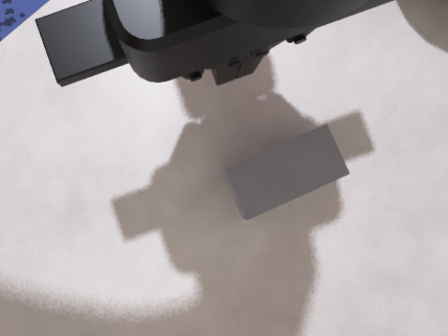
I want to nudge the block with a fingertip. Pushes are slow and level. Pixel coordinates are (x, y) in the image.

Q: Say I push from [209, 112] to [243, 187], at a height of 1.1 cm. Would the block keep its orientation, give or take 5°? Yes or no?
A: No
